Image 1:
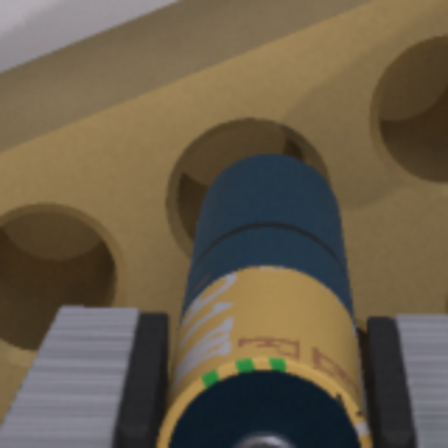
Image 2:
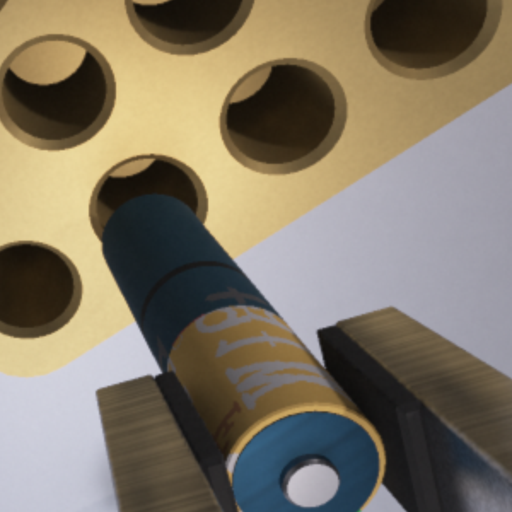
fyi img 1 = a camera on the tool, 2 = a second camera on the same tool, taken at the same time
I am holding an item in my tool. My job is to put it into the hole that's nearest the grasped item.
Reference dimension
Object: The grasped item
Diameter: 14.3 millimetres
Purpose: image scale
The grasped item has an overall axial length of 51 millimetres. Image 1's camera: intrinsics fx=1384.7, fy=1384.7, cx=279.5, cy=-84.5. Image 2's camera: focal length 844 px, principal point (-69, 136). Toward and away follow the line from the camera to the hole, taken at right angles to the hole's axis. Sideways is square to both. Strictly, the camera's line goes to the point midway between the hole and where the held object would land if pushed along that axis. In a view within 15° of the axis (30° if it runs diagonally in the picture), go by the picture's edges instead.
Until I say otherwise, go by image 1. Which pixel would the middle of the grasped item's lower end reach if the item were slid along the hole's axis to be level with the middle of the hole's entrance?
(261, 196)
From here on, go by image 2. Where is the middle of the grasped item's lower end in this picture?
(150, 239)
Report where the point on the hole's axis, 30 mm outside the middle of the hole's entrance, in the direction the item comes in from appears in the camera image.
(189, 313)
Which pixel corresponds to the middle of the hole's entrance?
(148, 208)
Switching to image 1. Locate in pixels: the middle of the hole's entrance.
(249, 200)
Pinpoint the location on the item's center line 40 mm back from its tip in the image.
(266, 397)
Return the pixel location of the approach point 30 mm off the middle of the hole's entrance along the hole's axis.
(280, 301)
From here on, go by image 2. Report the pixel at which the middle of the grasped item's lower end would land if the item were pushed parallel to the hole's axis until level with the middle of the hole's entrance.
(140, 213)
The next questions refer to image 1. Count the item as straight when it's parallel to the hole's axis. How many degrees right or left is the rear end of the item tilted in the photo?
6° left.
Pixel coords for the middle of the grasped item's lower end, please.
(270, 221)
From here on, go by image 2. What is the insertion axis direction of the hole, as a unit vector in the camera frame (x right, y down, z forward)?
[0.08, -0.34, 0.94]
